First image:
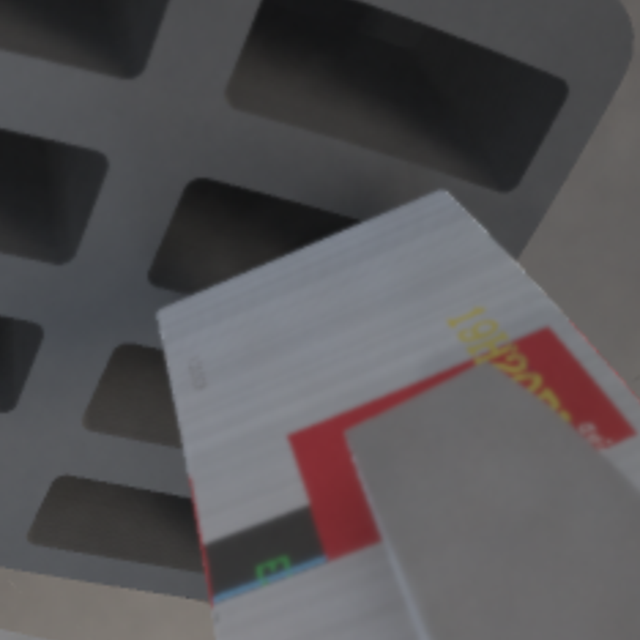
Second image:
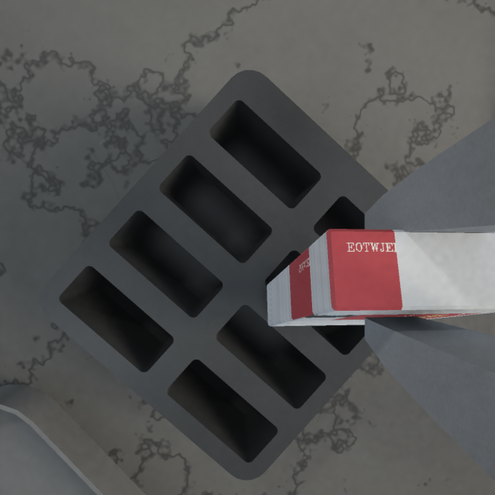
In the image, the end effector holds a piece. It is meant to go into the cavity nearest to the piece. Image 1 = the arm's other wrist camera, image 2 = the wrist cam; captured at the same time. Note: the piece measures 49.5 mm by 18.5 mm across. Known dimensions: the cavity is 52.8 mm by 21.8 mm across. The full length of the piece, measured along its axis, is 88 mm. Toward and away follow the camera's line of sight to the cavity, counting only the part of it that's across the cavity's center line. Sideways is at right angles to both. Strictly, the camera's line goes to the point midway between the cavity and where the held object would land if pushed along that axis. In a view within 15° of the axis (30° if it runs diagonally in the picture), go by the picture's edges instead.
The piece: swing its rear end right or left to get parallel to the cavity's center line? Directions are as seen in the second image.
Left
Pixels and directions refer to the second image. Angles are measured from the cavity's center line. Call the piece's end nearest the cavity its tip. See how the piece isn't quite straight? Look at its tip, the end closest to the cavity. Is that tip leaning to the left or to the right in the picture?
Left
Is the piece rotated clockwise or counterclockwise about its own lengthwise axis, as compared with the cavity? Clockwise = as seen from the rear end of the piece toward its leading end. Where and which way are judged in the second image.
Counterclockwise
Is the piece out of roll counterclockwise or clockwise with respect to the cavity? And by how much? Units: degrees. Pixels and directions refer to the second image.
Counterclockwise, 42°
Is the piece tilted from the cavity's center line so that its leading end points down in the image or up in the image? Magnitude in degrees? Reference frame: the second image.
Down, 15°
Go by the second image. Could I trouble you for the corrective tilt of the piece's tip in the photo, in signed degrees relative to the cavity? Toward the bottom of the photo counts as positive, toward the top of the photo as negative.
-15°
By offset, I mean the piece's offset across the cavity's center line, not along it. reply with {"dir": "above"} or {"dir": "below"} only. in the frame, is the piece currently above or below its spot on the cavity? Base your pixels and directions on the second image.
{"dir": "above"}
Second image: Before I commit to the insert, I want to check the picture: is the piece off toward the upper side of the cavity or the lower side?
It's off toward the upper side in the picture.
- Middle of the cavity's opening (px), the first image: (315, 268)
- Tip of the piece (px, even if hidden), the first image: (319, 298)
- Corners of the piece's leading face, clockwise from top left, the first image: (160, 311), (440, 192), (470, 287), (200, 399)
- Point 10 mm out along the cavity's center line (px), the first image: (329, 308)
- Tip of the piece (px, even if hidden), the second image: (321, 304)
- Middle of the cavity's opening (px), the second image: (319, 303)
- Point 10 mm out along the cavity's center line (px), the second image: (324, 307)
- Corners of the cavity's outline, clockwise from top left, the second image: (293, 248), (376, 322), (345, 357), (262, 282)
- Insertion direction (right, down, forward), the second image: [-0.04, -0.03, 1.00]
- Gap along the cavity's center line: 8.0 mm
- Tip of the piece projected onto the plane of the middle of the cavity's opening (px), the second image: (317, 301)
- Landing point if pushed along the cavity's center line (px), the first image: (308, 267)
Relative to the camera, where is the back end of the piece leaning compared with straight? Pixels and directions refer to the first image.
Toward the camera
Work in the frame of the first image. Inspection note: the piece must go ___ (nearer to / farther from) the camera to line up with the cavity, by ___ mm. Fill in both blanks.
Farther from, 0.8 mm
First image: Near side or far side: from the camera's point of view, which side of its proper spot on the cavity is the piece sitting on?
Near side
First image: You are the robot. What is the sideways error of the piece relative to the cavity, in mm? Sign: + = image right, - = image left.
-0.9 mm
